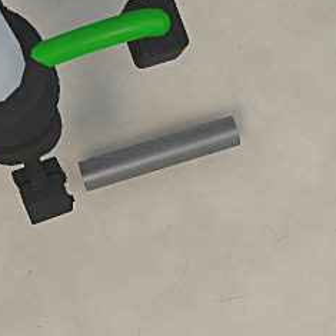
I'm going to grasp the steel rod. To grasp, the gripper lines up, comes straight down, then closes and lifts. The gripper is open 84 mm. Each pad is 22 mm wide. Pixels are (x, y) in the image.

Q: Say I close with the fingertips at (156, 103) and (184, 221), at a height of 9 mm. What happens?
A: It's held firmly, and lifts cleanly.
